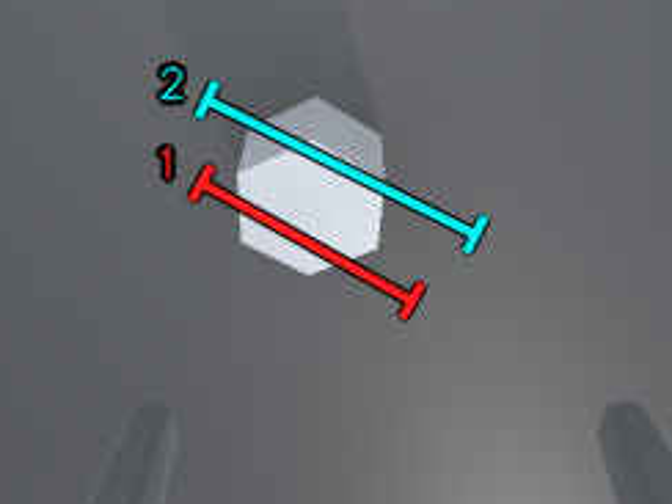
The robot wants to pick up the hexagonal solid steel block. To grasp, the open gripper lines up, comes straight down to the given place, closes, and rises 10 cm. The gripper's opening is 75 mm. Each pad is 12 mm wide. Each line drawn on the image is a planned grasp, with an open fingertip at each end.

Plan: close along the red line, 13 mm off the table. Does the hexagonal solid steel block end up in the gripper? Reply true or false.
false
